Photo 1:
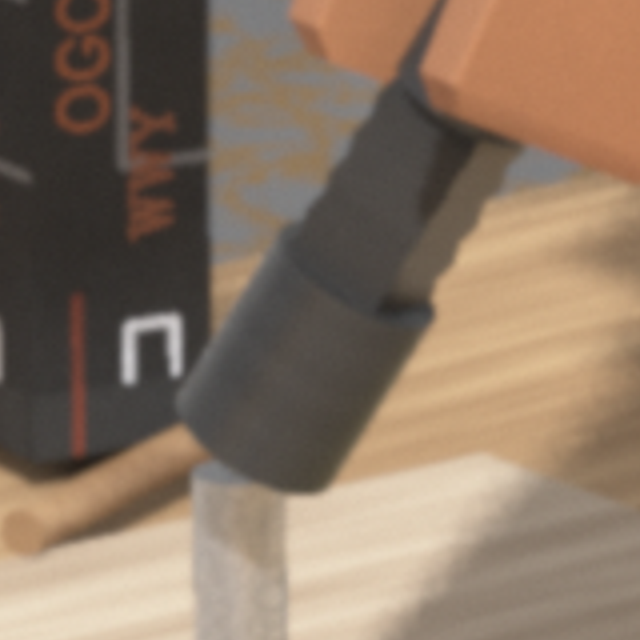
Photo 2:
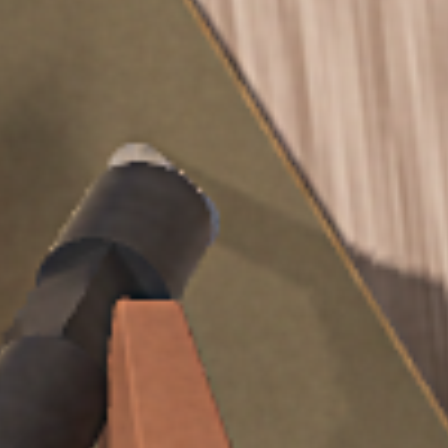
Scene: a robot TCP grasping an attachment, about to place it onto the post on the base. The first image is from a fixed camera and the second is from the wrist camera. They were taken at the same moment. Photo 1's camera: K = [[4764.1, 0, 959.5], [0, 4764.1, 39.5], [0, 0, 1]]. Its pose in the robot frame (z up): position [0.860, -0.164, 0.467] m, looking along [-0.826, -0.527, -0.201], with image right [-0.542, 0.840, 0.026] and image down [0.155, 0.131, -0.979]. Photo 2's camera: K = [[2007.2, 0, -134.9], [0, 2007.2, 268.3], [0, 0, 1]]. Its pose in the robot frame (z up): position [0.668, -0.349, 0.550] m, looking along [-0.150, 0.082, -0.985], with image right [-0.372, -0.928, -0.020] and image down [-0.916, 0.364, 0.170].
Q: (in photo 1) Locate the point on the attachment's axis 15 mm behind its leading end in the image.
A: (369, 256)

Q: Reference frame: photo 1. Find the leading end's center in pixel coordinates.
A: (253, 444)

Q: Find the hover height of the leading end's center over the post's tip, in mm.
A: 2.9 mm

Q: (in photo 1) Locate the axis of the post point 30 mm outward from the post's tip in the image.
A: (237, 17)

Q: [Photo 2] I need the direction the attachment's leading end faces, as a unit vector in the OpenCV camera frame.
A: [0.38, -0.50, 0.78]

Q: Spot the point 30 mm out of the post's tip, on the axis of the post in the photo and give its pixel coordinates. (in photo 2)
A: (241, 283)

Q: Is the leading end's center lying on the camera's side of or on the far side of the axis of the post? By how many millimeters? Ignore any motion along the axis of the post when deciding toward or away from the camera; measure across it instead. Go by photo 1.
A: camera's side, 3.5 mm

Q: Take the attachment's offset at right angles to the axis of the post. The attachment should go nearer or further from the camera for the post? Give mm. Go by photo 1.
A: Further, 3.5 mm.

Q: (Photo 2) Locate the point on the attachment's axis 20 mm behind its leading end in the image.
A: (78, 340)

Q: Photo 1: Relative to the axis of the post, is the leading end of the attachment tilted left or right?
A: left

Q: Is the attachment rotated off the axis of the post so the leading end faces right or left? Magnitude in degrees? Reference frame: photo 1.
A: left, 29°

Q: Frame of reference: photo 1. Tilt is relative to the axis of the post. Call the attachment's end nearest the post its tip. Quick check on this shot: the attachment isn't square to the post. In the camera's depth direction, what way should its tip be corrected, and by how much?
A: Toward the camera, 11°

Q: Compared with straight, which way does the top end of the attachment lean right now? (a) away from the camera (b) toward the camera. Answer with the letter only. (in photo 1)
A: b

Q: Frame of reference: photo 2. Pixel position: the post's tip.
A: (184, 222)

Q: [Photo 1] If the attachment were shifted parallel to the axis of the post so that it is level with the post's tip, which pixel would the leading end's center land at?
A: (253, 487)

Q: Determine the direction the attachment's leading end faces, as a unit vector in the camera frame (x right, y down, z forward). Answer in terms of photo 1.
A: [-0.52, 0.81, 0.26]

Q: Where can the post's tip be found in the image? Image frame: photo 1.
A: (239, 471)

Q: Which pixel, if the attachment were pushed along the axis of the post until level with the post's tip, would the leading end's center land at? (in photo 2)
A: (144, 213)

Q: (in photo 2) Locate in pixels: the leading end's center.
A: (148, 218)

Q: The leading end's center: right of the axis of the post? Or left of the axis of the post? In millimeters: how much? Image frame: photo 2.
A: left, 3.6 mm

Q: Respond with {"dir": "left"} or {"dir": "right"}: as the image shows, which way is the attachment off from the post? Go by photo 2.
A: {"dir": "left"}

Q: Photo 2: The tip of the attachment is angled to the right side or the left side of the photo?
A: It is angled to the right side.

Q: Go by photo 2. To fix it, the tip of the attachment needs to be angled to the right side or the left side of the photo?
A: It needs to be angled to the left side.
